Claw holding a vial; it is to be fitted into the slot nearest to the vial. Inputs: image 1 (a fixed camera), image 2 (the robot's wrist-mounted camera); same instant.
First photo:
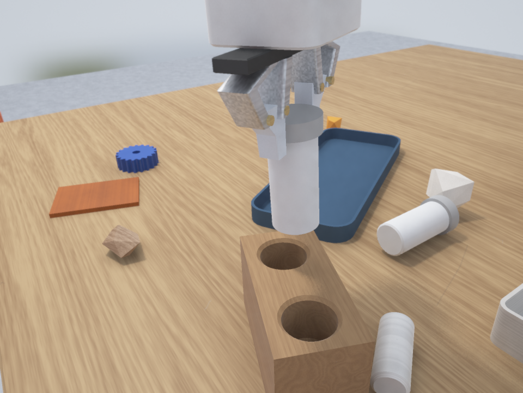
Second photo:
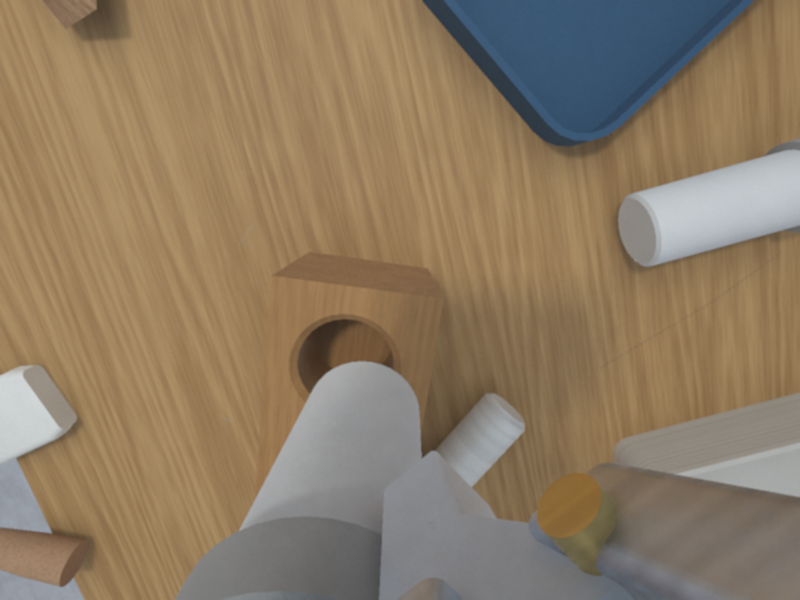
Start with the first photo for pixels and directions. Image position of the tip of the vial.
(295, 223)

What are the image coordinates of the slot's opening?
(283, 253)

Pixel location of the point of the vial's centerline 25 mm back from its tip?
(294, 184)

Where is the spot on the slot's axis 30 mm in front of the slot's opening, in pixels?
(283, 209)

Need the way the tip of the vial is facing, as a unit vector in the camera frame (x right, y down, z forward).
[0.07, 0.87, 0.48]

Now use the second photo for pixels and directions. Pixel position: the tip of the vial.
(363, 412)

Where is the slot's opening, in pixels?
(345, 368)

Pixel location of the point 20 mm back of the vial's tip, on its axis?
(353, 459)

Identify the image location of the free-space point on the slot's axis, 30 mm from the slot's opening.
(331, 419)

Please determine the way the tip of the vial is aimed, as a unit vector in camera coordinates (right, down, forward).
[0.02, -0.21, 0.98]

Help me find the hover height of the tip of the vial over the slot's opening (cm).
2.1

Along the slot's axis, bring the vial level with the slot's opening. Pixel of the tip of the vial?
(368, 377)

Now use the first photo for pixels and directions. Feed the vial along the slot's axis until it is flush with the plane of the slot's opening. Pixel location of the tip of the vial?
(295, 253)

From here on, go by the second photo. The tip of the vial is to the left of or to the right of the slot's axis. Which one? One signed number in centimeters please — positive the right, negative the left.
0.7

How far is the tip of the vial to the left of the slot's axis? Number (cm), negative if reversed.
-0.7

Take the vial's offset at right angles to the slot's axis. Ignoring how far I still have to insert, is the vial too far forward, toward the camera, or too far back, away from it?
It's too far back.

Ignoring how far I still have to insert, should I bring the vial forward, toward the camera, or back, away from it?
I should bring it forward.

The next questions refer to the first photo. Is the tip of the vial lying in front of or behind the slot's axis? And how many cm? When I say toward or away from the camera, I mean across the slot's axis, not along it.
0.0 cm

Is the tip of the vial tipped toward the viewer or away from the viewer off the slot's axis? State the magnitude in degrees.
0 deg
